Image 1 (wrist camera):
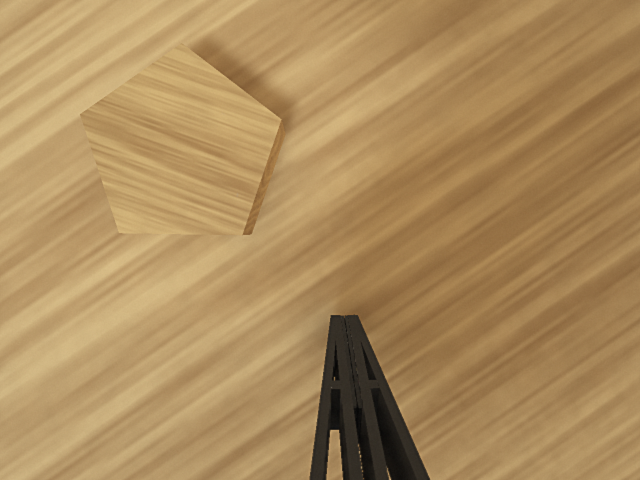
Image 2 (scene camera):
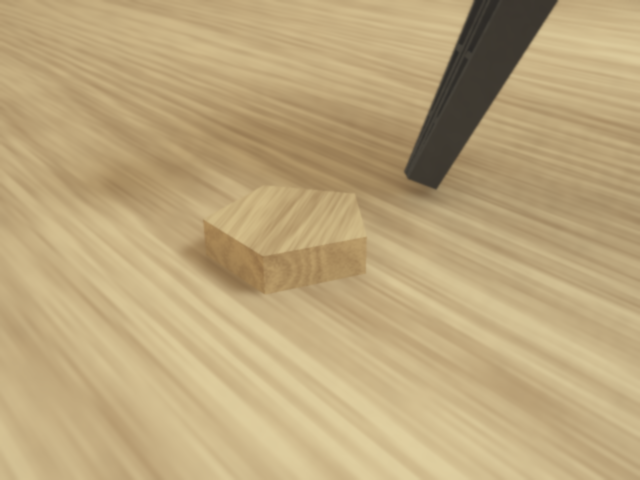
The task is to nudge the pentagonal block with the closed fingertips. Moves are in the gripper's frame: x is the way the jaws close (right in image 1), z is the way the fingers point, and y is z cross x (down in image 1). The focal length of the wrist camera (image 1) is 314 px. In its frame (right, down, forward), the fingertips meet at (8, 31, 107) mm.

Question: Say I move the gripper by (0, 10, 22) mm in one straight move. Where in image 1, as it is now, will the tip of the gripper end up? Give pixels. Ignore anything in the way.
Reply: (337, 313)

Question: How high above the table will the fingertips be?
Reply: -18 mm

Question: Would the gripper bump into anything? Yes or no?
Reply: Yes

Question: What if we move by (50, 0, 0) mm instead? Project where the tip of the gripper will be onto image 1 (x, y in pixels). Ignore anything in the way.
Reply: (487, 329)
